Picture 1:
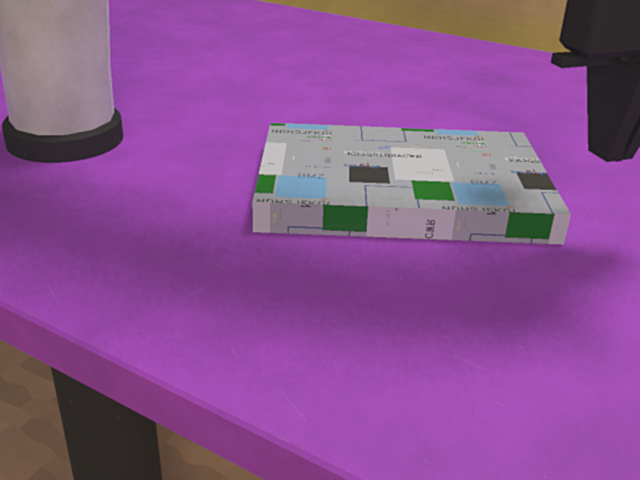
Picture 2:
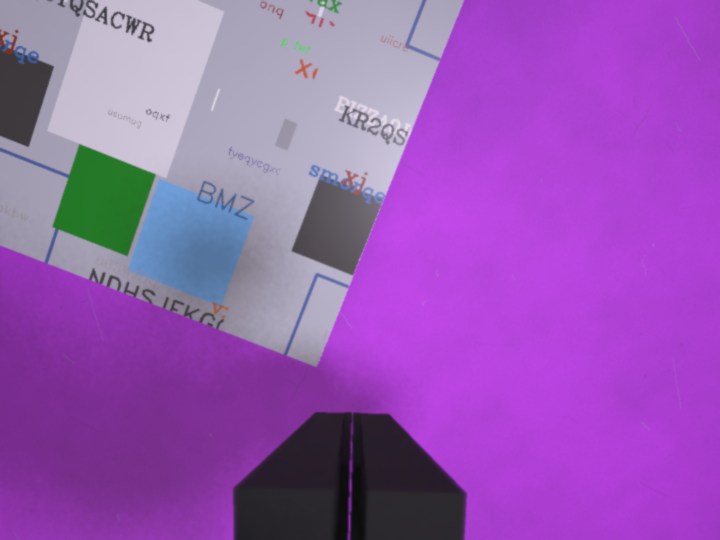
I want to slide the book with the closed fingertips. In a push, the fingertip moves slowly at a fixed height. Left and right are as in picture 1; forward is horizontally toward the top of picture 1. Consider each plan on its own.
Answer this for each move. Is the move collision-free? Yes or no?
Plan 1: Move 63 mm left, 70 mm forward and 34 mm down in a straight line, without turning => Yes
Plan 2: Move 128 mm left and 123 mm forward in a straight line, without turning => Yes
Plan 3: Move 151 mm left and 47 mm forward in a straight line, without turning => Yes
